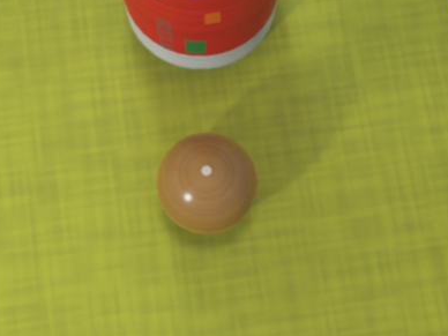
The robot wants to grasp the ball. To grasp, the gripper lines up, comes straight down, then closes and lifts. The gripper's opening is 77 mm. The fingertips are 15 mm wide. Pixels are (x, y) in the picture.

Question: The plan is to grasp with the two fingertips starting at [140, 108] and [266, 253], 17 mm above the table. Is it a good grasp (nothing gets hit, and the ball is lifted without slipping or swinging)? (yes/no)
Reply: yes
